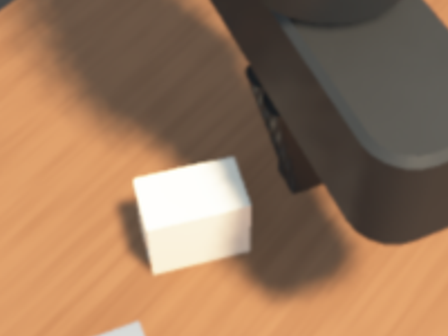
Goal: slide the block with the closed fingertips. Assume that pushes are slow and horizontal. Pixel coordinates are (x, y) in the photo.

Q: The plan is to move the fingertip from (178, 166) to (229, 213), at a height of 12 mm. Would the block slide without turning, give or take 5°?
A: No.
